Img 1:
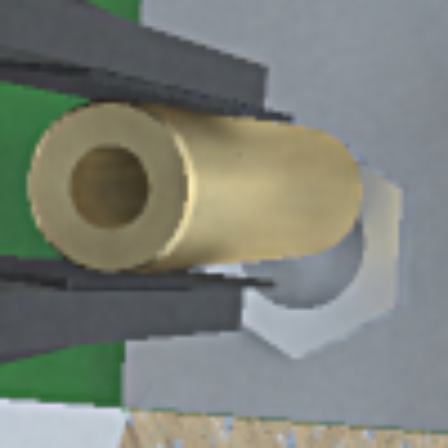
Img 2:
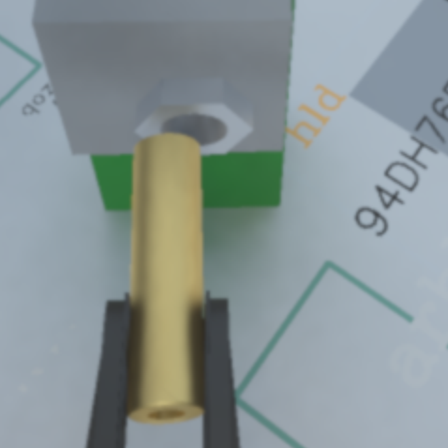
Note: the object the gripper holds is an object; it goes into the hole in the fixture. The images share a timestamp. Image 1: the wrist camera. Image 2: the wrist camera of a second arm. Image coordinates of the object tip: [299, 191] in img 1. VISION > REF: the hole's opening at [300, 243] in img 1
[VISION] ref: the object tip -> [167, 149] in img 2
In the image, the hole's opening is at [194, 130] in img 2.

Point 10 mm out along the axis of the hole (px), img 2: [193, 169]
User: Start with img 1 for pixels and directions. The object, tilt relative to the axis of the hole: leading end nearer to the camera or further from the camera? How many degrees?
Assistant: 0°
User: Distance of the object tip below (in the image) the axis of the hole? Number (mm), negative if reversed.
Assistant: -6
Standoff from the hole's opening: 5 mm
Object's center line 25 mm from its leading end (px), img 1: [229, 190]
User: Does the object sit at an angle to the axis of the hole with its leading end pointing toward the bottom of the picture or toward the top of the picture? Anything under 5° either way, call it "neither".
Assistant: neither
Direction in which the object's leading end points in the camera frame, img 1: [0.19, -0.08, 0.98]
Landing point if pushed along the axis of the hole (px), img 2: [168, 128]
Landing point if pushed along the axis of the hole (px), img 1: [312, 193]
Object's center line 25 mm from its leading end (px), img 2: [166, 255]
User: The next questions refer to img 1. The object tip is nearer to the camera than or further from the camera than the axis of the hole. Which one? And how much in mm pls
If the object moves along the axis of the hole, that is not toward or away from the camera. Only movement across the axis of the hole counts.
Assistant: 1 mm nearer
